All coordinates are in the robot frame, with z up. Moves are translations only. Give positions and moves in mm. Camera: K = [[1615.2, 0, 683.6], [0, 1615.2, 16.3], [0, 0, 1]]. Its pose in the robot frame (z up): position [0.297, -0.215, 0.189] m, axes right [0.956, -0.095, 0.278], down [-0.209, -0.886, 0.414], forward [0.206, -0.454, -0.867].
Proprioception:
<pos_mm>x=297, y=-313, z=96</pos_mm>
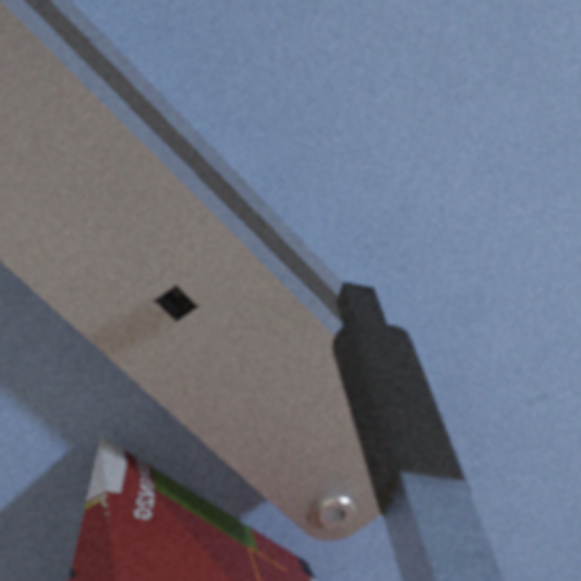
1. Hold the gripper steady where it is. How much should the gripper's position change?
x=0, y=0, z=0
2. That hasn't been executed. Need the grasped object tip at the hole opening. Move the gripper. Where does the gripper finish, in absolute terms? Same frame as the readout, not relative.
x=276, y=-322, z=75
